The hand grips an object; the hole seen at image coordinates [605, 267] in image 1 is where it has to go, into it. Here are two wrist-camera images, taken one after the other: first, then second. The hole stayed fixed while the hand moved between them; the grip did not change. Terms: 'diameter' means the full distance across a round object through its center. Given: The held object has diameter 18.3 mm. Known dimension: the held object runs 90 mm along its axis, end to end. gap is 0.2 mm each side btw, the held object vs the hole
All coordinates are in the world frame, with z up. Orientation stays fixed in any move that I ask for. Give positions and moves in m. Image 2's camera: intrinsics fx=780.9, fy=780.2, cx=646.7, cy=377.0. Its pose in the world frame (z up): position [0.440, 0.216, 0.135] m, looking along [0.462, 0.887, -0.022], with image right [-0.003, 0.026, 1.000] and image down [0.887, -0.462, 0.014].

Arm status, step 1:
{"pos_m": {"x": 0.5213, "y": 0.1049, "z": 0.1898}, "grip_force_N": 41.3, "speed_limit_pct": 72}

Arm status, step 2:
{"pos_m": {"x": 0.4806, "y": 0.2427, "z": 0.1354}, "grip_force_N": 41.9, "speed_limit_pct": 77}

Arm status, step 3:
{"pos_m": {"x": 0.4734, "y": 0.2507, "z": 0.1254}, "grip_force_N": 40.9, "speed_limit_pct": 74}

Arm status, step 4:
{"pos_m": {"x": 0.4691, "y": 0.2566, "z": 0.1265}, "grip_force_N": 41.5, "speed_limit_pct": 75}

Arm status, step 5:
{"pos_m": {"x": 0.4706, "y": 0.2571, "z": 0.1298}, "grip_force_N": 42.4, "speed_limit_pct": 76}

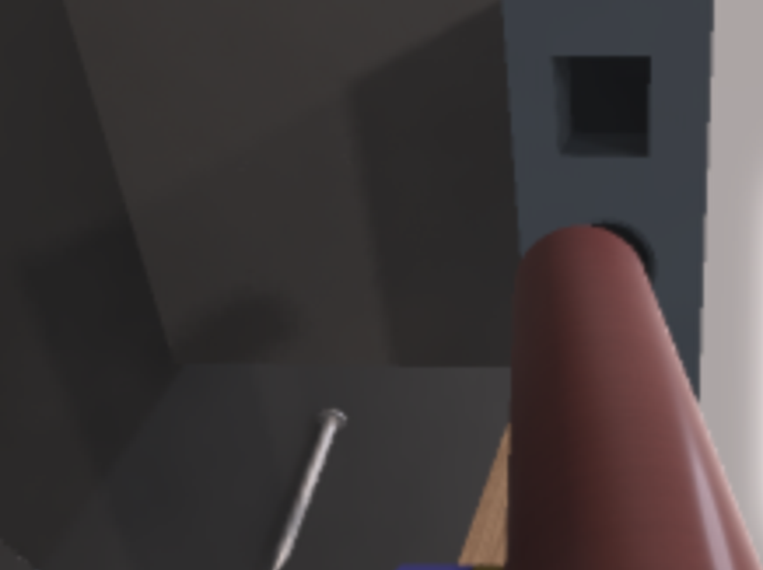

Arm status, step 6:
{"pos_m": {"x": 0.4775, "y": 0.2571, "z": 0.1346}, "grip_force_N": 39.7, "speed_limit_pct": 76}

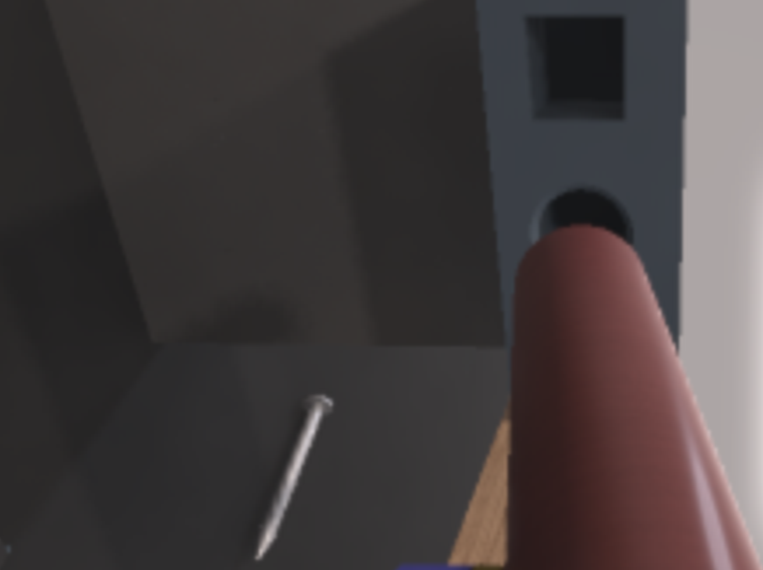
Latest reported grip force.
39.7 N
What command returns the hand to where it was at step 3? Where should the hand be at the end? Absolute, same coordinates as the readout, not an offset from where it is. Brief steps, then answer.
Now at {"x": 0.4775, "y": 0.2571, "z": 0.1346}
Move by {"x": -0.0041, "y": -0.0064, "z": -0.0092}
x: 0.4775 - 0.0041 = 0.4734
y: 0.2571 - 0.0064 = 0.2507
z: 0.1346 - 0.0092 = 0.1254
=> {"x": 0.4734, "y": 0.2507, "z": 0.1254}
